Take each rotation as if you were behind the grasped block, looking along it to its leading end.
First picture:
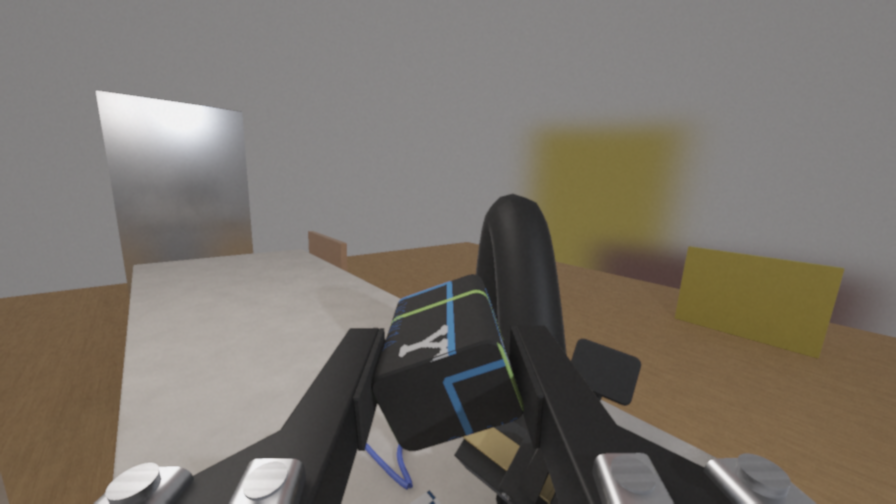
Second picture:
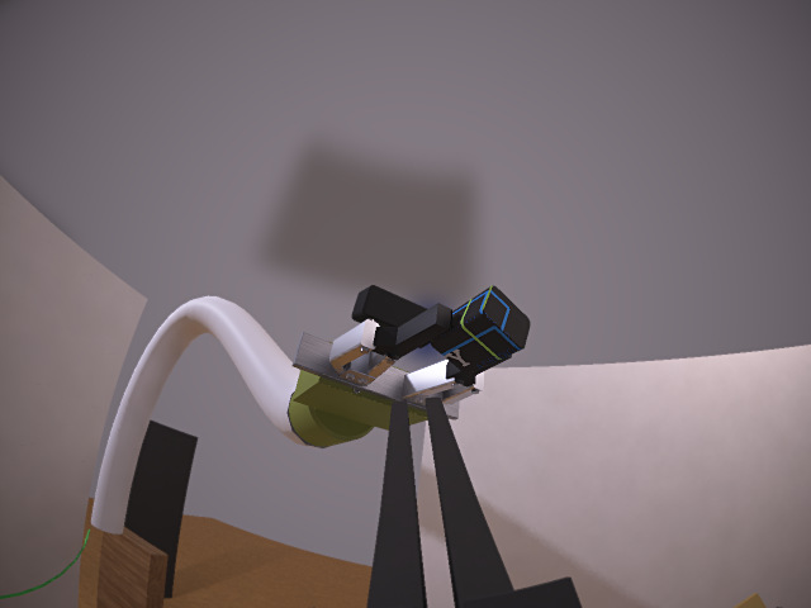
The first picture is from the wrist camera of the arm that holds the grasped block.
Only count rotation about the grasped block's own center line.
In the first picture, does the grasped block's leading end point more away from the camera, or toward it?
Away
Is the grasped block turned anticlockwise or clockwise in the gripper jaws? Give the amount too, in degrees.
20° anticlockwise
